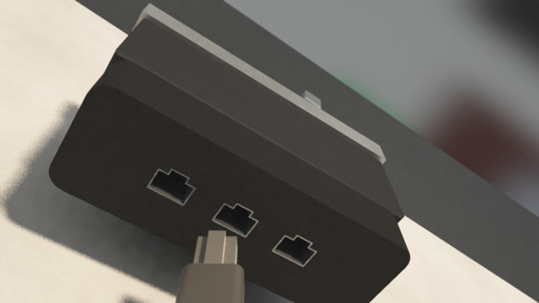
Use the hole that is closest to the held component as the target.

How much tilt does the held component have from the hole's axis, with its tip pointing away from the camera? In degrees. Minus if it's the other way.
0

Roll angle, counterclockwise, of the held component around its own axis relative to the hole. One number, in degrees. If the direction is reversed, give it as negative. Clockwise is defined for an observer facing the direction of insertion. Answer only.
+33

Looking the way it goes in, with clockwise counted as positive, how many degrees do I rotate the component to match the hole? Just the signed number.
+33

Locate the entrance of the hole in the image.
(235, 220)

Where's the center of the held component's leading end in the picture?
(218, 244)

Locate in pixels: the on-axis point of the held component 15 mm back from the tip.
(213, 279)

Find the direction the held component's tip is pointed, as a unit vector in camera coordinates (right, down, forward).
[0.00, -0.48, 0.88]

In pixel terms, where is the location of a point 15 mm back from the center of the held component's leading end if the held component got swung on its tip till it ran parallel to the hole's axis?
(213, 279)
